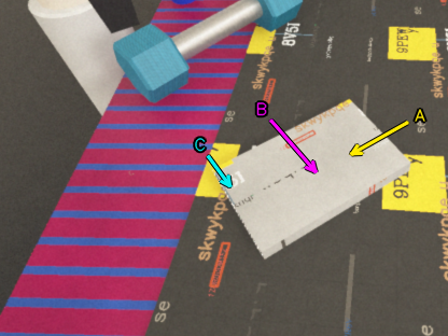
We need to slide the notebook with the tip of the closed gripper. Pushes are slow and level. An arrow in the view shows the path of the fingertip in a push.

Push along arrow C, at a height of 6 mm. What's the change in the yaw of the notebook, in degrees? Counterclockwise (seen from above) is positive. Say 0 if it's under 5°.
12
